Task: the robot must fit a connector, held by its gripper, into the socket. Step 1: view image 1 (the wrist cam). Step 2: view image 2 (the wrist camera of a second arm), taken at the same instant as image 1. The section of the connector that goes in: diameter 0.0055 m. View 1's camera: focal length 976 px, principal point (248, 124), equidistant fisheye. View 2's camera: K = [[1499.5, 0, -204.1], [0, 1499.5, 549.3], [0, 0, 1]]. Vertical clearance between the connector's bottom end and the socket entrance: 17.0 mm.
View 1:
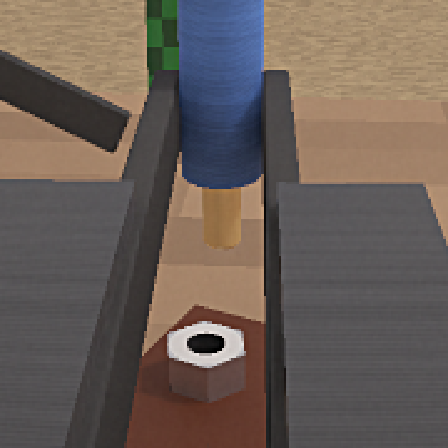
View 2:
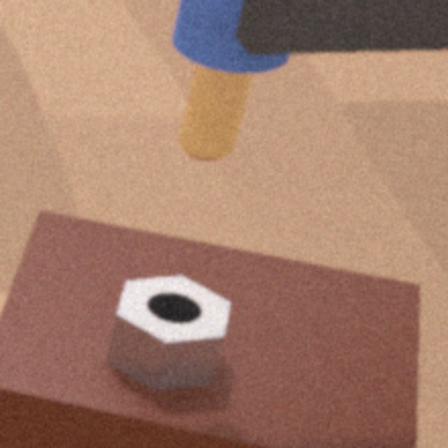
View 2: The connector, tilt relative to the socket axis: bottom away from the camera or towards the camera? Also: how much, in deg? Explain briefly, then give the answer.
Bottom at (203, 151)
10 mm back along its center line: (228, 56)
If it were straight, that would be at (228, 56)
The difference has a component of 0.0 px away from the camera
At about 4.65 px/mm, that's 0.0 / 4.65 = 0.0 mm
Its upper end leans asin(0.0 / 10) = 0° that way
Answer: 0°
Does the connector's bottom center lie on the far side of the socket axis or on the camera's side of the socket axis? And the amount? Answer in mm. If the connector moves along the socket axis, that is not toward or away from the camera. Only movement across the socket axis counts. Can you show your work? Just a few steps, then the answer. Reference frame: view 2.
View 2: bottom at (203, 151), socket at (174, 308)
View 1: bottom at (222, 243), socket at (205, 343)
Let g be the gap along the axis, d the offset away from view 2's camera, and s the offset to the right in view 2
s ≈ -1.0 mm
In view 2 it looks 15.5 mm out along the axis: 0.84 g + 0.55 d = 15.5
In view 1 it looks 2.5 mm across the axis (right is positive): 0.88 d - 0.48 s = 2.5
Solving: g = 16.9 mm, d = 2.3 mm
Answer: Far side, 2.3 mm
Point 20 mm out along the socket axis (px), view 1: (203, 224)
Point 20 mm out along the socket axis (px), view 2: (218, 136)
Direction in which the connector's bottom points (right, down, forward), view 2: [-0.04, 0.72, 0.70]
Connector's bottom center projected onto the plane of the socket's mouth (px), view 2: (167, 294)
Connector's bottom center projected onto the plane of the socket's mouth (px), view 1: (223, 344)
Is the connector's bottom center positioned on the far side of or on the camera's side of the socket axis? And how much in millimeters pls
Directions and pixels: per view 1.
Camera's side, 0.2 mm
